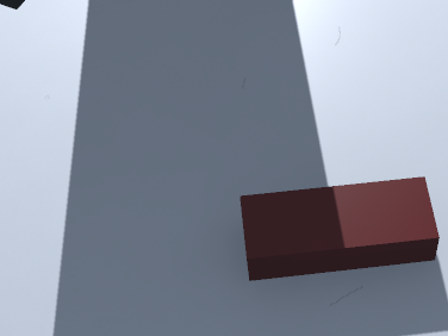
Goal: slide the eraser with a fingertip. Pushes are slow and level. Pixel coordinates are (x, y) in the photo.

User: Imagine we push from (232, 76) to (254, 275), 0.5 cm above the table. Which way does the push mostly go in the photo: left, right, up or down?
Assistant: down

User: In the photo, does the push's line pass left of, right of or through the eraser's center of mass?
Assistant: Left of it

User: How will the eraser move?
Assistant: It slides, and turns counterclockwise by about 40° (seen from above).
